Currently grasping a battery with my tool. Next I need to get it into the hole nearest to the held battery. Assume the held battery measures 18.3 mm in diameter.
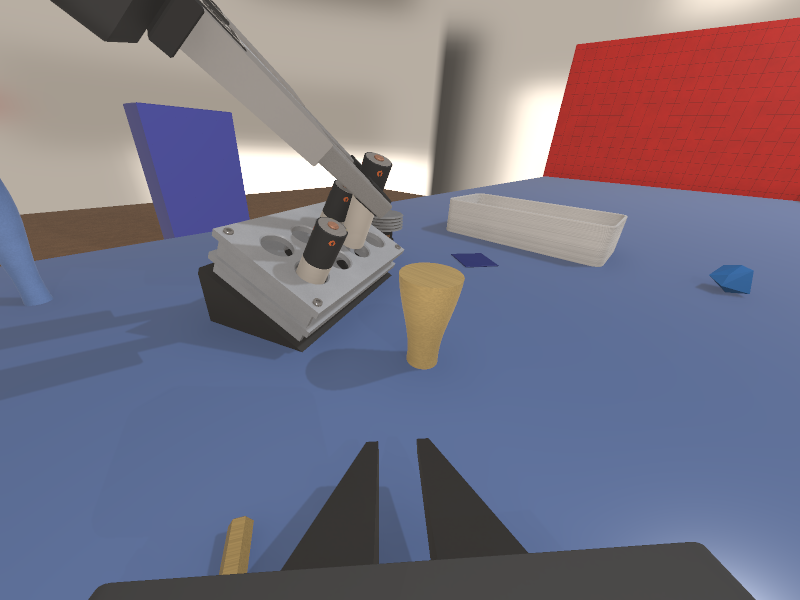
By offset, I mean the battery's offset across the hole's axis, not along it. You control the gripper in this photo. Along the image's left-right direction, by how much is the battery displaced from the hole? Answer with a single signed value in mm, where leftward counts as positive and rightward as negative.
+5.8 mm

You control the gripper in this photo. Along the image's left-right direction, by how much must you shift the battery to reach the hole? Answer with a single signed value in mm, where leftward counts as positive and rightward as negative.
-5.8 mm

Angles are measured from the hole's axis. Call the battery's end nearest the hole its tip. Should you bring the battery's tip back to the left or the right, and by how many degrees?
The left, 7.0°

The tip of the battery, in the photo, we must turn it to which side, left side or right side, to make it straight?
left

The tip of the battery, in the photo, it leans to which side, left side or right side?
right

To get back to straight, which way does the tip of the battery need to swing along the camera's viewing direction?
Toward the camera

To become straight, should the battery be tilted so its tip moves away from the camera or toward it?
It should be tilted so its tip moves toward the camera.
